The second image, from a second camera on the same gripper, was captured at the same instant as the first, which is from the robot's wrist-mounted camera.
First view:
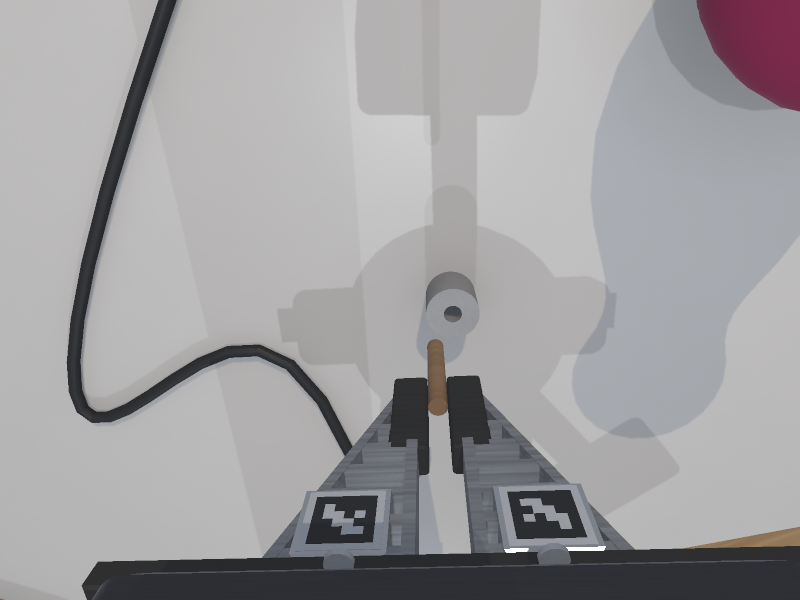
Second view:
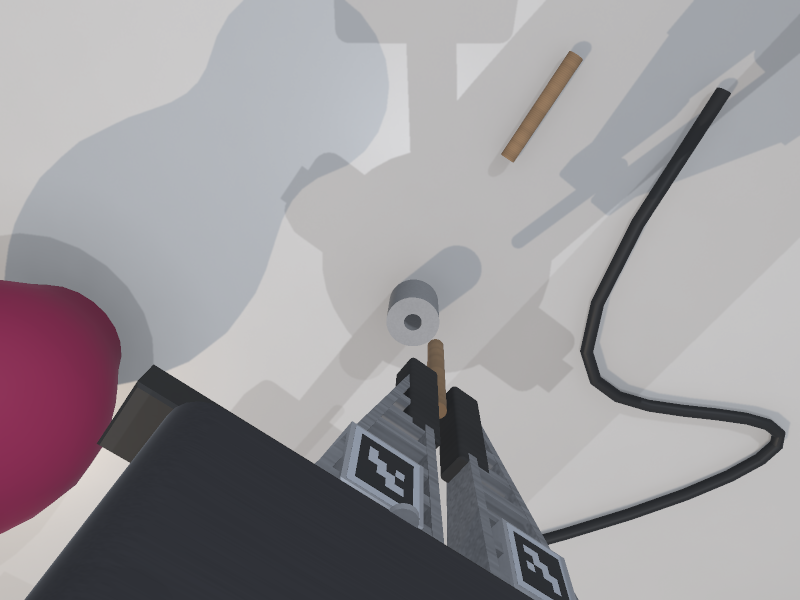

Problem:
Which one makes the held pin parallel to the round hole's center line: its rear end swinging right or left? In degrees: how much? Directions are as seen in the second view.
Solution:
Right, 1°

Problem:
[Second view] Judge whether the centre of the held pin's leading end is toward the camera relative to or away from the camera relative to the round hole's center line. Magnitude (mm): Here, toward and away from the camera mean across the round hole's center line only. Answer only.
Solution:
Away, 1.1 mm

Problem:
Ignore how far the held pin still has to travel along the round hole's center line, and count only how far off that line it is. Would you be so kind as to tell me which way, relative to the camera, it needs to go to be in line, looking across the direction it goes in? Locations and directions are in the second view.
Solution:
Toward the camera
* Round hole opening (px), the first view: [452, 314]
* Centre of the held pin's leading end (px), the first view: [435, 346]
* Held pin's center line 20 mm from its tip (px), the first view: [436, 374]
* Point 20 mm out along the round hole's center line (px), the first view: [455, 337]
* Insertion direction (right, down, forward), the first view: [0.03, -0.37, 0.93]
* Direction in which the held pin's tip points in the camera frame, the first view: [0.03, -0.36, 0.93]
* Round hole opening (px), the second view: [412, 322]
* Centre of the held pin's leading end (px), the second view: [435, 346]
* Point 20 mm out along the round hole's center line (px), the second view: [411, 346]
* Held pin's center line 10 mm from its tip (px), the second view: [435, 360]
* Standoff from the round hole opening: 17.7 mm
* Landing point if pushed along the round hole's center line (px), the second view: [434, 324]
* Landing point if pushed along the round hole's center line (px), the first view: [434, 325]

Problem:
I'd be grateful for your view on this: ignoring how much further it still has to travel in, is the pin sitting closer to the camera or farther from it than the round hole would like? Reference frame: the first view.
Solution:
farther

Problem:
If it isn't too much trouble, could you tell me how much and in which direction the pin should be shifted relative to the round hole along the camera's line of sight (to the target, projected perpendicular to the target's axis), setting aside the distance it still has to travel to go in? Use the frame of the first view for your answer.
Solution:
3.7 mm toward the camera

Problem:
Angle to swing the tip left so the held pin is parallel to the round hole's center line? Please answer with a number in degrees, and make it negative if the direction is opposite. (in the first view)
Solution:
0

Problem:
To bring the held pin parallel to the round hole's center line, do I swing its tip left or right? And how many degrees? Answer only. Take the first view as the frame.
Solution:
0°
